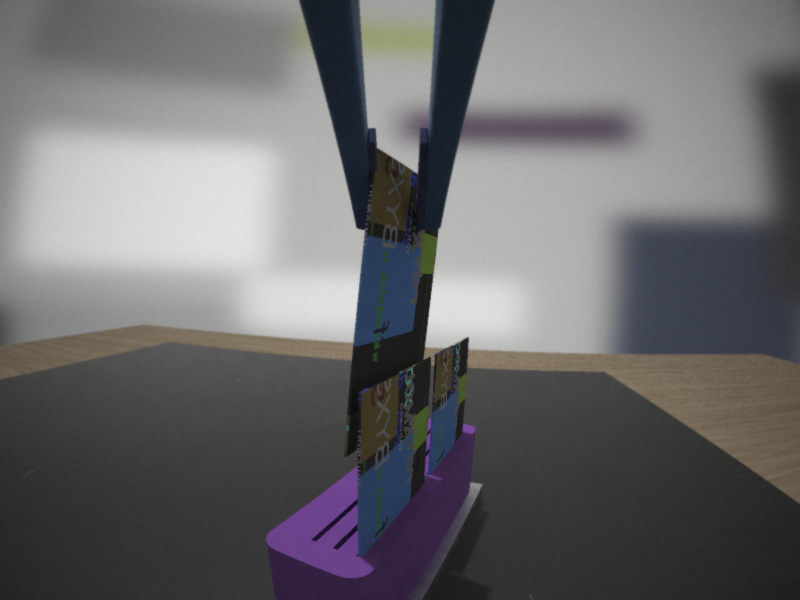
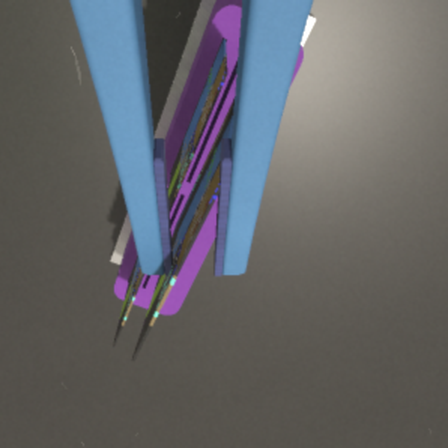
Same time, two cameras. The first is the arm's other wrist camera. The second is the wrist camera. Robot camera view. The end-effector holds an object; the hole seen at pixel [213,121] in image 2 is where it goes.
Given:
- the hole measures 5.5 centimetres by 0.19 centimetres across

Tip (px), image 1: [386, 428]
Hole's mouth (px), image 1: [375, 508]
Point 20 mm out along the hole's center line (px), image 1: [376, 459]
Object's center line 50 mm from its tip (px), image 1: [402, 282]
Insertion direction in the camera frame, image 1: [-0.04, 1.00, 0.05]
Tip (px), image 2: [204, 164]
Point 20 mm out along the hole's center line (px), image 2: [213, 137]
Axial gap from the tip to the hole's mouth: 28.8 mm
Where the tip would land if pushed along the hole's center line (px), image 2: [206, 137]
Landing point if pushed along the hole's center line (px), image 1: [384, 499]

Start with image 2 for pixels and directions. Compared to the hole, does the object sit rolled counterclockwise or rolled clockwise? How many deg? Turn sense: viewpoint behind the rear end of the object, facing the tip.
Clockwise, 1°

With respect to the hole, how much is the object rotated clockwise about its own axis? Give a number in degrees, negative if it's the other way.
1

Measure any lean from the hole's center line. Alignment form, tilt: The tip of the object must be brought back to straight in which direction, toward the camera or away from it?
The tip must be brought back 2° toward the camera.

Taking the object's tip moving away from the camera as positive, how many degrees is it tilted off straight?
2°

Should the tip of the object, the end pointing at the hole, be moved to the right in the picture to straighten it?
No

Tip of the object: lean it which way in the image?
Left

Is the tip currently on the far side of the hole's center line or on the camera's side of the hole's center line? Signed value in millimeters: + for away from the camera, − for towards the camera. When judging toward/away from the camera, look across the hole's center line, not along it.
6.5

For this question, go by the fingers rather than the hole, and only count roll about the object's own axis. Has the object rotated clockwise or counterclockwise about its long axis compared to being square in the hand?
Clockwise

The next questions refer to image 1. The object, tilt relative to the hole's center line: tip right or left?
Left
